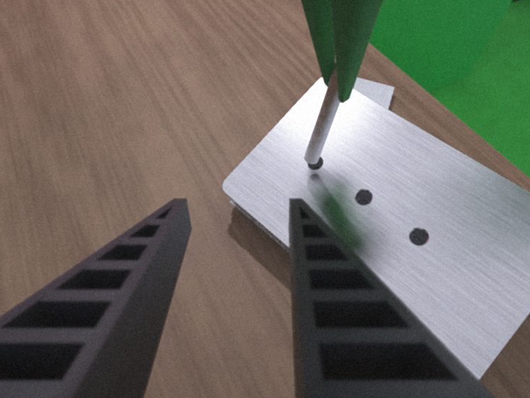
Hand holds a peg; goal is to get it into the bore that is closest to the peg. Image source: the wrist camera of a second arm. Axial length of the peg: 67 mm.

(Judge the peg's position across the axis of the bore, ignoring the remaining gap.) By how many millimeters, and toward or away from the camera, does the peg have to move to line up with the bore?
2.2 mm away from the camera.

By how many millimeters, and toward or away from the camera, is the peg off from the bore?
2.2 mm toward the camera.

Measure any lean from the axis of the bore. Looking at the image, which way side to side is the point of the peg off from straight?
Left

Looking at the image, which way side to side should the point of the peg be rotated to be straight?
Right

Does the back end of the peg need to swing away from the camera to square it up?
No

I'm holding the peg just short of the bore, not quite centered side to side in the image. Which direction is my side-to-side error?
Leftward.

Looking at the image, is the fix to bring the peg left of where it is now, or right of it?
The fix is to bring it right.

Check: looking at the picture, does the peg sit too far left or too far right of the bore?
Too far left
